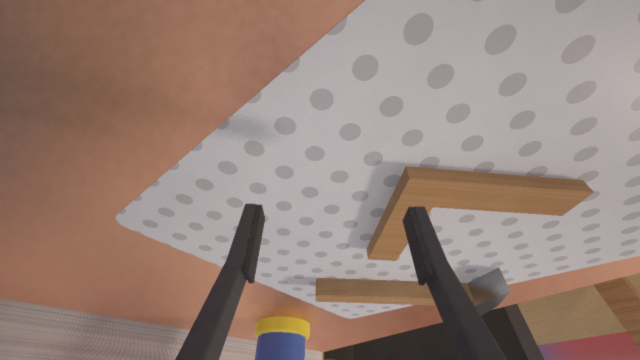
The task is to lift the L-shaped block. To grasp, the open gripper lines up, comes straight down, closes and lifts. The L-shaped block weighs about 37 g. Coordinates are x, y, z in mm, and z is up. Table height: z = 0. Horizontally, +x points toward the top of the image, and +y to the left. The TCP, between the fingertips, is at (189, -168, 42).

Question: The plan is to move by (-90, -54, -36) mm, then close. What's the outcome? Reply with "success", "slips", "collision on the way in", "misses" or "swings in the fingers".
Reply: success
